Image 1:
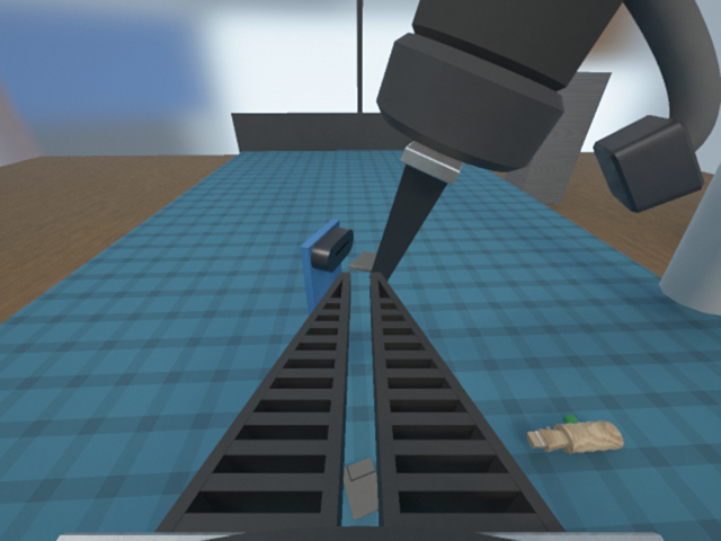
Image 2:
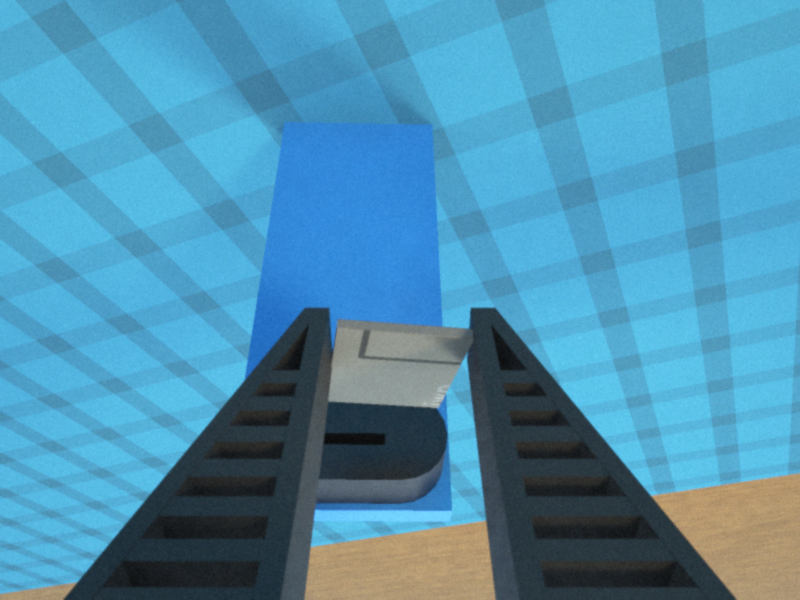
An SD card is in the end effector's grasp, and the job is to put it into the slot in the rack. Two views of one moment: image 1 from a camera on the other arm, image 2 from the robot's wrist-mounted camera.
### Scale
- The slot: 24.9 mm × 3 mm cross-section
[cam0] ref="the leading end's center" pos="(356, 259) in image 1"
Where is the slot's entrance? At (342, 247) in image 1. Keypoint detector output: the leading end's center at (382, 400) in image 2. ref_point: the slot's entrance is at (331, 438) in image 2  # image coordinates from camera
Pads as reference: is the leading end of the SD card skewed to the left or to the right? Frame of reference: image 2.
Left

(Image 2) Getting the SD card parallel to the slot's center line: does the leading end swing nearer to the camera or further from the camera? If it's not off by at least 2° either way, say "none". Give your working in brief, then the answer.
Leading end at (382, 400)
30 mm back along its center line: (404, 334)
If it were straight, that would be at (383, 316)
The difference has a component of 17.5 px nearer to the camera
At about 4.59 px/mm, that's 17.5 / 4.59 = 3.8 mm
Its rear end leans asin(3.8 / 30) = 7° that way, so its leading end points further from the camera
Final answer: Nearer

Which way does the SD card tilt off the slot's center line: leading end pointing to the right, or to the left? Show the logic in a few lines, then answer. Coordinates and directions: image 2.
Leading end at (382, 400)
30 mm back along its center line: (404, 334)
If it were straight, that would be at (383, 316)
The difference has a component of 19.2 px to the right
At about 5.63 px/mm, that's 19.2 / 5.63 = 3.4 mm
Its rear end leans asin(3.4 / 30) = 7° that way, so its leading end points to the left
Final answer: Left

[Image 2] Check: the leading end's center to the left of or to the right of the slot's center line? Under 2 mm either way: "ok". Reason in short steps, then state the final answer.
Leading end at (382, 400), slot at (331, 438)
Gap along the axis ≈ 16.8 mm
Pushed straight in, it lands at (382, 436)
Its miss has a component of 51.1 px to the right
Scale that way ≈ 4.33 px/mm
Offset = 51.1 / 4.33 = 11.8 mm
Final answer: Right
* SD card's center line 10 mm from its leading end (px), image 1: (367, 261)
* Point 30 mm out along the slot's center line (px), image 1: (377, 254)
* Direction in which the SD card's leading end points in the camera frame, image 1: [-0.87, -0.16, 0.46]
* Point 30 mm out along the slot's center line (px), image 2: (323, 369)
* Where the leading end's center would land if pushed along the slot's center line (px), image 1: (336, 255)

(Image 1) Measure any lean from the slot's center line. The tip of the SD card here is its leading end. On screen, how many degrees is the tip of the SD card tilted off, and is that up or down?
2°, down

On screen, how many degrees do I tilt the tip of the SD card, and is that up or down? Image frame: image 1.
2°, up
